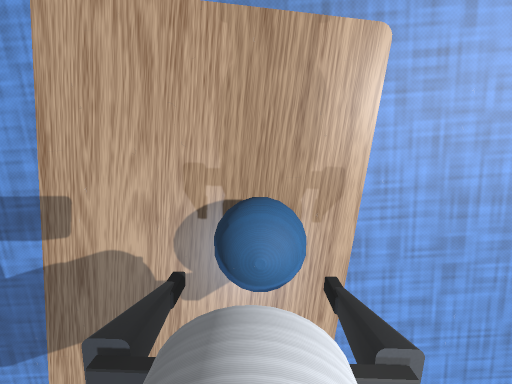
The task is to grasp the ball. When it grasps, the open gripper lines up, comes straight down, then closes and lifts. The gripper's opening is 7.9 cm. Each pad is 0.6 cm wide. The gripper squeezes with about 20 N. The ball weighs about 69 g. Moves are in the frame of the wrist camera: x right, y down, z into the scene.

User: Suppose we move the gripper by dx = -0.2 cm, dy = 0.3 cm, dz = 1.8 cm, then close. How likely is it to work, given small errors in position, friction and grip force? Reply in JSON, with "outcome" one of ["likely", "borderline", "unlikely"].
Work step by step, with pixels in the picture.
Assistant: Open fingertips: (190, 273) and (313, 277)
Their height above the table: 3.8 cm
Way in: clear.
The fingers overlap it by 1.8 cm from their tips.
They meet a corner or a slope.
That's too steep for friction to hold.
Answer: {"outcome": "unlikely"}
